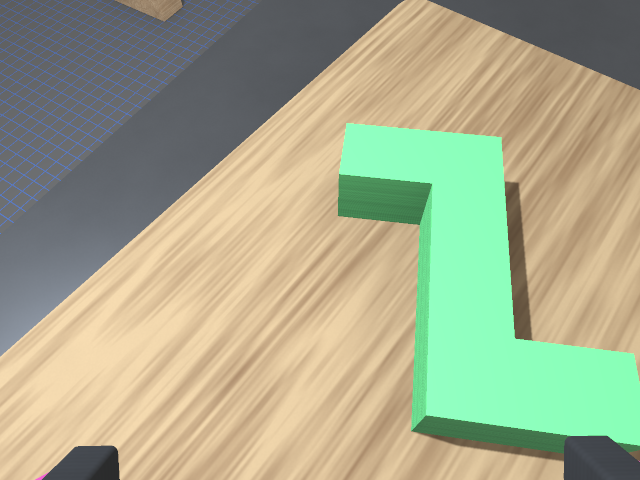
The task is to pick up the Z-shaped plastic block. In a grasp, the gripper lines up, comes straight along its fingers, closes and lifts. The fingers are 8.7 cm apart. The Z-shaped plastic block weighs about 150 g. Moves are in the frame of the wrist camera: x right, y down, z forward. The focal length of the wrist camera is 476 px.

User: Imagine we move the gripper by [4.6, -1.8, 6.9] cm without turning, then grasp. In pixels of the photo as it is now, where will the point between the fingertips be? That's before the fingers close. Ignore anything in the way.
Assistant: [467, 316]

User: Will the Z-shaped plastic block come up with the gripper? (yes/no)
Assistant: yes
